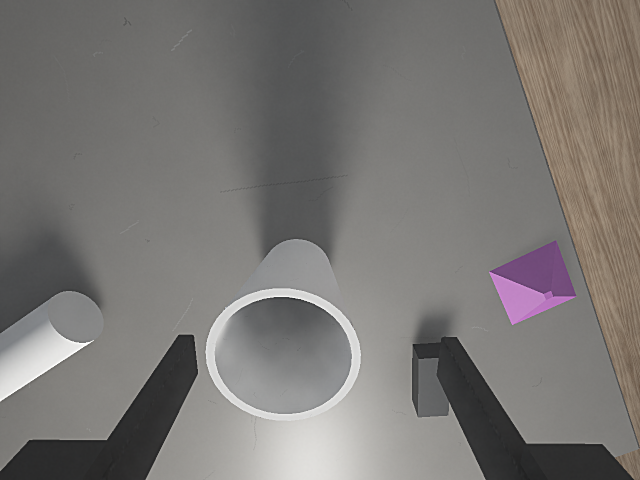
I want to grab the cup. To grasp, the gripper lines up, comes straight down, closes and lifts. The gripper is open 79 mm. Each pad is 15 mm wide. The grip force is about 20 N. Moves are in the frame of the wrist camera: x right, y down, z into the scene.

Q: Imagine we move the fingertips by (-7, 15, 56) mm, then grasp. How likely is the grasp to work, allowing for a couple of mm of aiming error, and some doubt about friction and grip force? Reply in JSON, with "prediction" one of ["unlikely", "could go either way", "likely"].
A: {"prediction": "likely"}
